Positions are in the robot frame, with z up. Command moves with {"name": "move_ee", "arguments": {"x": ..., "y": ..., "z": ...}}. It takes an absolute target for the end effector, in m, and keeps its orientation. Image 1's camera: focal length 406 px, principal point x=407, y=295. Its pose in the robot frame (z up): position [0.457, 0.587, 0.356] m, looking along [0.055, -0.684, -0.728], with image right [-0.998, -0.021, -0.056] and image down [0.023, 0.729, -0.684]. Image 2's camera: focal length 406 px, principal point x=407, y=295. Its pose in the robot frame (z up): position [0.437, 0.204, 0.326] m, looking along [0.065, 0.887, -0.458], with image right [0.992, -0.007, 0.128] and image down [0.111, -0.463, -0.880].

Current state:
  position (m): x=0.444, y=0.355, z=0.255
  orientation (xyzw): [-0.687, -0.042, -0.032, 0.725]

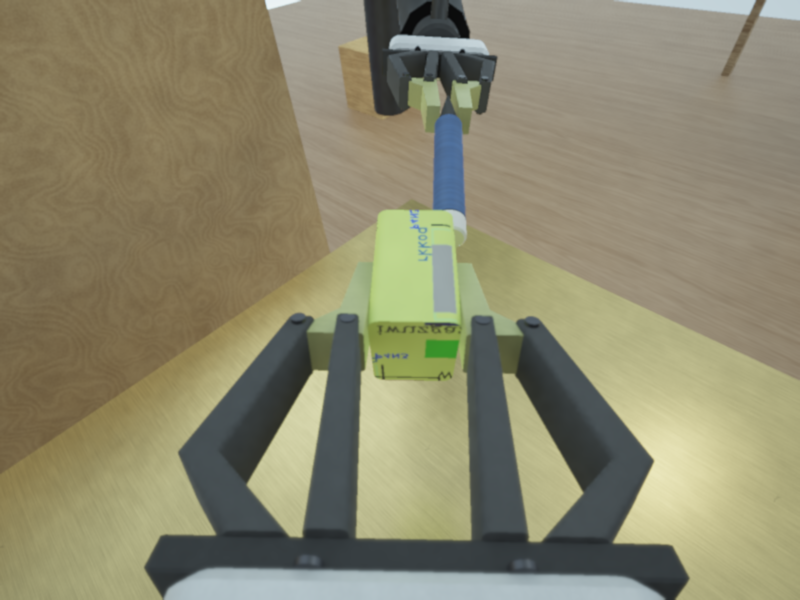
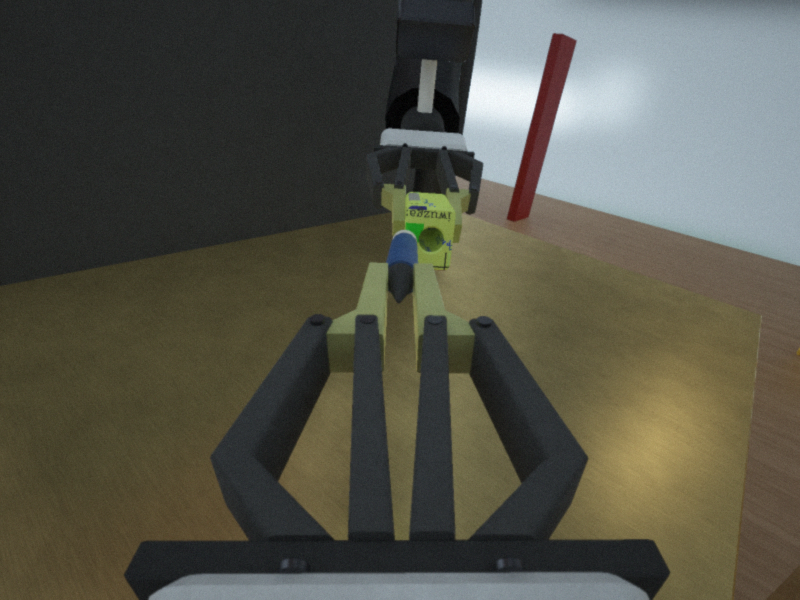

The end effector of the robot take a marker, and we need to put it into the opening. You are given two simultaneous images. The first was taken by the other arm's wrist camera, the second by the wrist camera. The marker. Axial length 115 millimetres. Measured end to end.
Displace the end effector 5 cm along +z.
{"name": "move_ee", "arguments": {"x": 0.444, "y": 0.355, "z": 0.305}}
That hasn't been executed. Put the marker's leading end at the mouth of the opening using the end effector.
{"name": "move_ee", "arguments": {"x": 0.461, "y": 0.360, "z": 0.257}}
